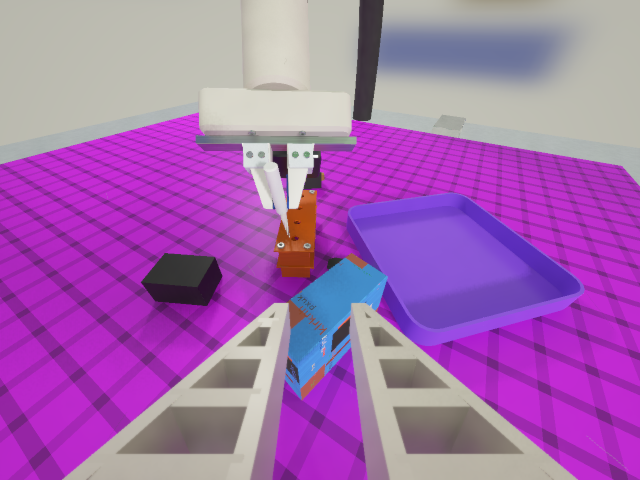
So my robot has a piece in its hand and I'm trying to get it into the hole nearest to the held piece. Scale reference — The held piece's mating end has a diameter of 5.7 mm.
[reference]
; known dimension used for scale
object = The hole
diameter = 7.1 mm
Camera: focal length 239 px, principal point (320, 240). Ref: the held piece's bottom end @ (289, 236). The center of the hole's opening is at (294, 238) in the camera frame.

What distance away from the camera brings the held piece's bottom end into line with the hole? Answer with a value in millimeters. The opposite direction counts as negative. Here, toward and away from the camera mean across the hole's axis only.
-0.9
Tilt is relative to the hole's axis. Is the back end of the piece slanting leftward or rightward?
It slants leftward.
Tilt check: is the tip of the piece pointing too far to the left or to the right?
right
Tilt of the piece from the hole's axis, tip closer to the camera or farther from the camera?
Farther
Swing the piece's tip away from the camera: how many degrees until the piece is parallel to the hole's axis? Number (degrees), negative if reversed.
-15.0
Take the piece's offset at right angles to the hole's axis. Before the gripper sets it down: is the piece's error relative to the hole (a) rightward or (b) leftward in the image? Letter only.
b
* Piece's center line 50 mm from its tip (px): (278, 197)
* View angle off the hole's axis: 49.1 degrees
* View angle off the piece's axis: 35.0 degrees
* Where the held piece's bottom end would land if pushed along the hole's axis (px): (289, 238)
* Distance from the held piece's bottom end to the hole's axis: 4.9 mm
